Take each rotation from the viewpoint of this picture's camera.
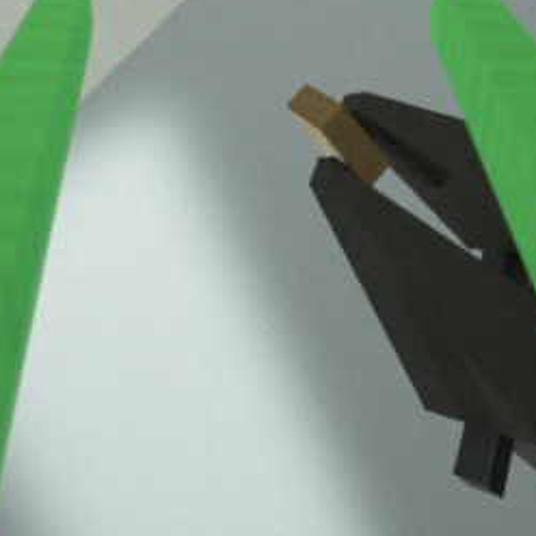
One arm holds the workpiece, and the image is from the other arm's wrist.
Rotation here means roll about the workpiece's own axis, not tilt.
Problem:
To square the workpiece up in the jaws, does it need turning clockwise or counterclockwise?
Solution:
Counterclockwise
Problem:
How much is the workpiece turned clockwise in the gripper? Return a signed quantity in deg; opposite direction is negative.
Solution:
22
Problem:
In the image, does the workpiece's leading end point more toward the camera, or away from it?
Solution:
Toward
